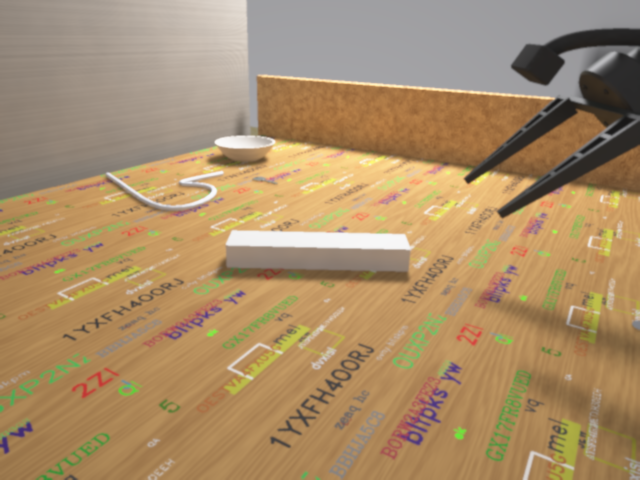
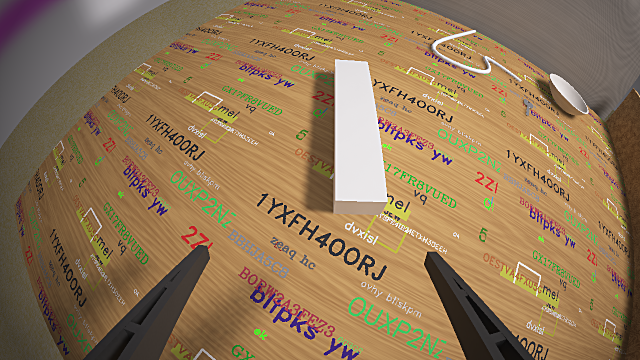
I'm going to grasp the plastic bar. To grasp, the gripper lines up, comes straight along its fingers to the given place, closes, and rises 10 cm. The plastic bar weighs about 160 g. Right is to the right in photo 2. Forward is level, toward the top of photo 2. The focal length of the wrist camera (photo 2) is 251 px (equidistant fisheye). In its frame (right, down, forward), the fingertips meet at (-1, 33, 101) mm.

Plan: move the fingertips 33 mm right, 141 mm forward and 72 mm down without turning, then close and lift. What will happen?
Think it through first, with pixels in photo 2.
Open fingertips: (301, 124) and (399, 129)
Their height above the table: 12 mm
Way in: clear.
The fingers overlap it by 23 mm from their tips.
Width at the pads: 38 mm
Once gripped, the pads press on it head-on.
Weight: about 160 g
Center of mass: (354, 121)
The pads can hold that.
Answer: It's held firmly, and lifts cleanly.
